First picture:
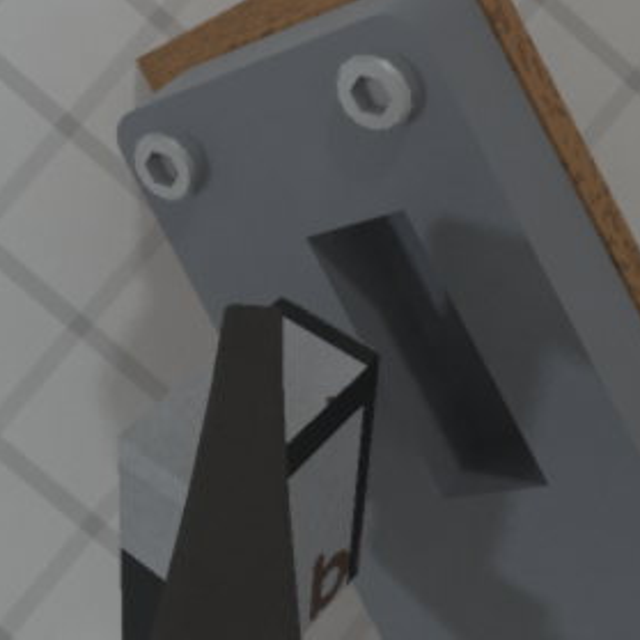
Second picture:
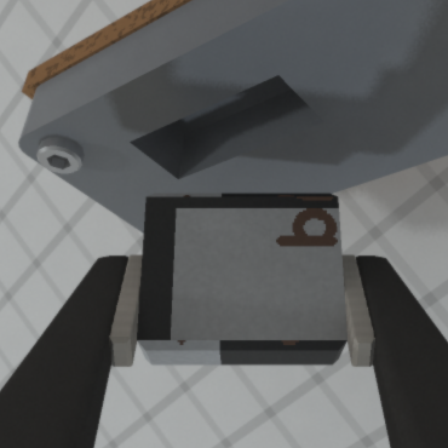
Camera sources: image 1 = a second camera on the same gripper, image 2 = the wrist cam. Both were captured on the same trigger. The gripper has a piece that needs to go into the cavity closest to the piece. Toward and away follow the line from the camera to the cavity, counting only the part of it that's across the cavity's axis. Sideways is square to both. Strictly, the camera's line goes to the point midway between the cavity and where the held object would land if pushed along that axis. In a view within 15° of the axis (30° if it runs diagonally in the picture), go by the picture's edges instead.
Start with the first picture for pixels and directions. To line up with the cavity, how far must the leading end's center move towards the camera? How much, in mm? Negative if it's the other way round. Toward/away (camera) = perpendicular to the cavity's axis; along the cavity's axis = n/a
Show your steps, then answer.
The first picture: leading end at (327, 431), cavity at (424, 359)
The second picture: leading end at (242, 205), cavity at (223, 132)
Let g be the gap along the axis, d the offset away from the first picture's camera, and s the offset to the right in the first picture
s ≈ -2.6 mm
In the first picture it looks 9.5 mm out along the axis: 0.68 g + 0.74 d + 0.01 s = 9.5
In the second picture it looks 3.8 mm across the axis (right is positive): 0.96 d + 0.27 s = 3.8
Solving: g = 8.9 mm, d = 4.7 mm
Answer: 4.7
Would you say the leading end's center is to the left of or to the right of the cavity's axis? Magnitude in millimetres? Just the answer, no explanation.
2.6 mm left
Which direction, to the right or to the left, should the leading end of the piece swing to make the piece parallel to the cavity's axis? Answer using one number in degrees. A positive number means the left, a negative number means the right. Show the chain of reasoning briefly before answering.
Leading end at (327, 431)
20 mm back along its center line: (163, 594)
If it were straight, that would be at (197, 599)
The difference has a component of 30.1 px to the left
At about 14.56 px/mm, that's 30.1 / 14.56 = 2.1 mm
Its back end leans asin(2.1 / 20) = 6° that way, so its leading end points to the right
Answer: 6
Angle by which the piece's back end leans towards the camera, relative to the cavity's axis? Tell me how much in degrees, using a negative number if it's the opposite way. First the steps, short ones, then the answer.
Leading end at (327, 431)
20 mm back along its center line: (163, 594)
If it were straight, that would be at (197, 599)
The difference has a component of 23.0 px further from the camera
At about 8.56 px/mm, that's 23.0 / 8.56 = 2.7 mm
Its back end leans asin(2.7 / 20) = 8° that way, so its leading end points nearer to the camera
Answer: -8
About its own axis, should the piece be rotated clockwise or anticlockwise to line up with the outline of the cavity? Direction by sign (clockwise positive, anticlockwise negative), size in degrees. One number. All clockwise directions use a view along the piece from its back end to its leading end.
-38
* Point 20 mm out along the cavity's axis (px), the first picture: (313, 509)
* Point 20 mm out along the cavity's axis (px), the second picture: (206, 259)
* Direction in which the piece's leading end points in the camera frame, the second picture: [0.00, -0.89, 0.46]
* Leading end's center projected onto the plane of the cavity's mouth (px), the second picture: (247, 152)
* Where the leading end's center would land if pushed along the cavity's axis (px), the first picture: (375, 370)
